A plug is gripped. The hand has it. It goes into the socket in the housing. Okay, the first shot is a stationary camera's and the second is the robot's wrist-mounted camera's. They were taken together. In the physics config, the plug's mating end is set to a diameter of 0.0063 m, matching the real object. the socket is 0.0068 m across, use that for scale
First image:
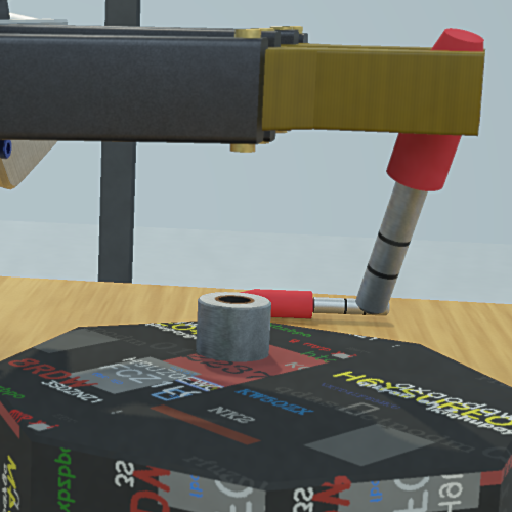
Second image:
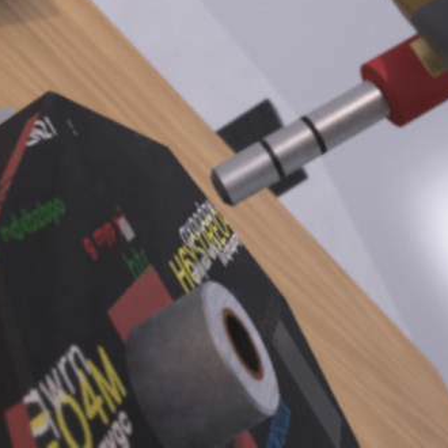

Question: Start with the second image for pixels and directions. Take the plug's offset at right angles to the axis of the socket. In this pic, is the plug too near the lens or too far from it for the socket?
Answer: Too far
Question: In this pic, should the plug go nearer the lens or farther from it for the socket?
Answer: Nearer
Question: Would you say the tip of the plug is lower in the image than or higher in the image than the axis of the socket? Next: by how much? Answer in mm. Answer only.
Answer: higher, 17 mm
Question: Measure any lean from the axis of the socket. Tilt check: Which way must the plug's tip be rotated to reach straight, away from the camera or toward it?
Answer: The tip must be rotated 20° away from the camera.
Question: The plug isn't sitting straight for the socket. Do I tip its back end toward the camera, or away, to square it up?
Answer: Toward
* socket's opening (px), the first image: (234, 299)
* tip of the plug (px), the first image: (369, 308)
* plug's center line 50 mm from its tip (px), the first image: (447, 82)
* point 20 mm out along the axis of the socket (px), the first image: (238, 206)
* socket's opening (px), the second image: (242, 343)
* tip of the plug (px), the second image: (217, 190)
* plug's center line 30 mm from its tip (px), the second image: (381, 95)
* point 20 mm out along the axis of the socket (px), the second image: (387, 256)
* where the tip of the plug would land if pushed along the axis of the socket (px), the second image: (212, 193)
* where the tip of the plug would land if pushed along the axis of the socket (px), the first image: (369, 313)
